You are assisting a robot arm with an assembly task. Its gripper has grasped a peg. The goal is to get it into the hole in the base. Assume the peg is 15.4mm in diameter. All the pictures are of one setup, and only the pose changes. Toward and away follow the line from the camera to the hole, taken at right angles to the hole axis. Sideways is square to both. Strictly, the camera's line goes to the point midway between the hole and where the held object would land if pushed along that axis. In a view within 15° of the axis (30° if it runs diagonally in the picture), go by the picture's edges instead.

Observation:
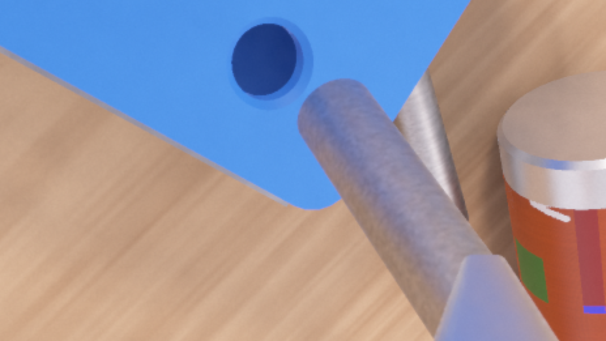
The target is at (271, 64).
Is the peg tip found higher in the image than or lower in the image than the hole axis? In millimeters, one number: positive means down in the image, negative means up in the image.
0.1
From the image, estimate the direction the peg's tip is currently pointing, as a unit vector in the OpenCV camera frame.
[-0.47, -0.72, 0.51]

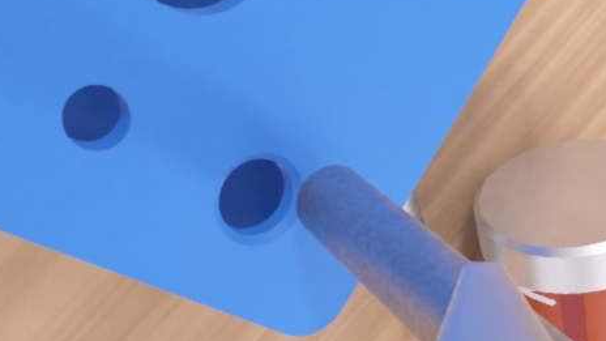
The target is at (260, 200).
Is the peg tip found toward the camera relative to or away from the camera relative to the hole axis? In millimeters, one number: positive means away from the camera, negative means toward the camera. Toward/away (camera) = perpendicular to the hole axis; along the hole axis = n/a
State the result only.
7.9
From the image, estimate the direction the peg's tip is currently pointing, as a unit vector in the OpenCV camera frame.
[-0.51, -0.48, 0.71]

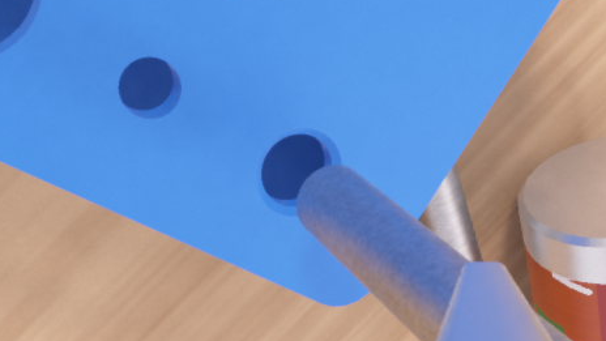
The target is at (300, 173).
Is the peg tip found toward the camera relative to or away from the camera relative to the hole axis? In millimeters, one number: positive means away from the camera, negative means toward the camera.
0.0
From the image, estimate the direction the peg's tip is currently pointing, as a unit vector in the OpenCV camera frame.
[-0.51, -0.48, 0.71]

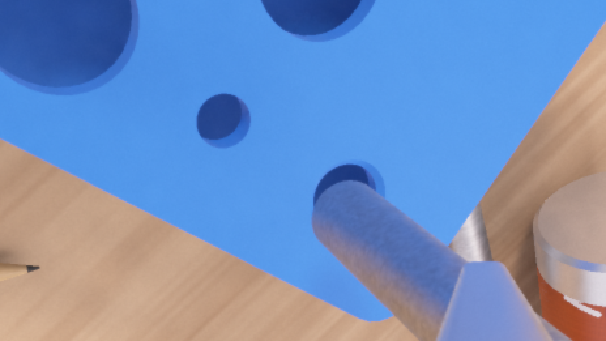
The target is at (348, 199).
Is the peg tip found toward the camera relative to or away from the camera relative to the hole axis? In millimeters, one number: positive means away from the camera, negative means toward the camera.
-13.3
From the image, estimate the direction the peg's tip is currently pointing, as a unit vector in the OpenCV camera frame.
[-0.47, -0.44, 0.77]

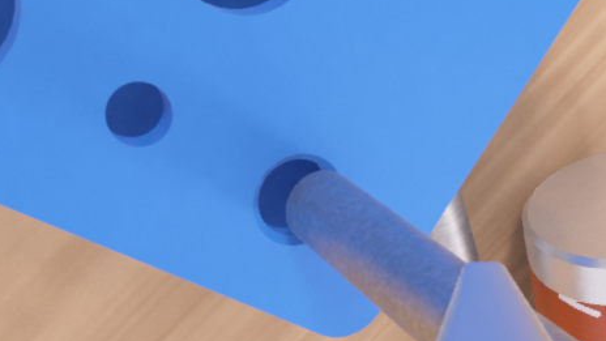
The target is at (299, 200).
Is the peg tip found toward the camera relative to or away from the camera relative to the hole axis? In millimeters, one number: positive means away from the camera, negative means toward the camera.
1.9
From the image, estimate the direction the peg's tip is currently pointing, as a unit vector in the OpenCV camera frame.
[-0.55, -0.46, 0.70]

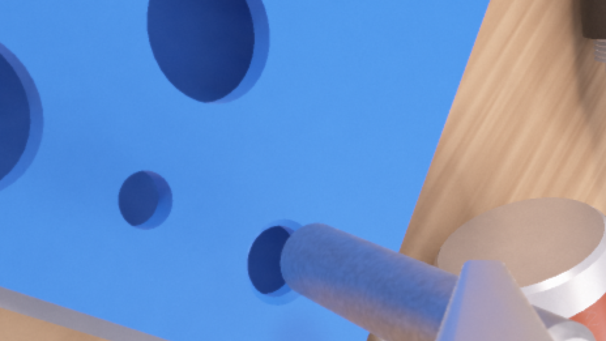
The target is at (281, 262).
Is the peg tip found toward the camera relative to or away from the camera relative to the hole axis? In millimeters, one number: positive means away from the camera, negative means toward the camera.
-7.0
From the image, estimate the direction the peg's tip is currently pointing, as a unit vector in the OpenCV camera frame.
[-0.58, -0.28, 0.76]

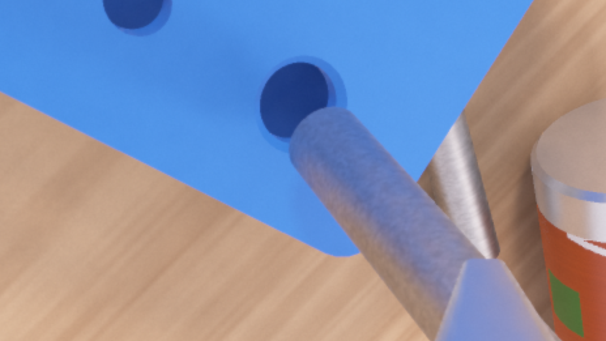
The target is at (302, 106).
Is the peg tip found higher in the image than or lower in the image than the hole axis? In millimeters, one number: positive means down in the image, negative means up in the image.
3.5
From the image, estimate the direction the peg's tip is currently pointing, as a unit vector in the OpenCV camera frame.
[-0.51, -0.64, 0.57]

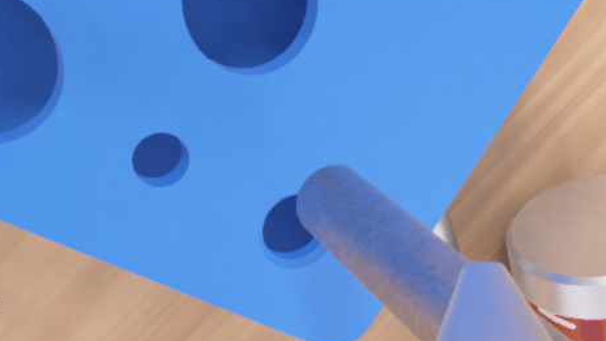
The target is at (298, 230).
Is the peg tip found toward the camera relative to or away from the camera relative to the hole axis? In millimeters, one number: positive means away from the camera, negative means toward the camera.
-13.9
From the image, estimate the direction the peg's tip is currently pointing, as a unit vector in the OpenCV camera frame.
[-0.51, -0.48, 0.71]
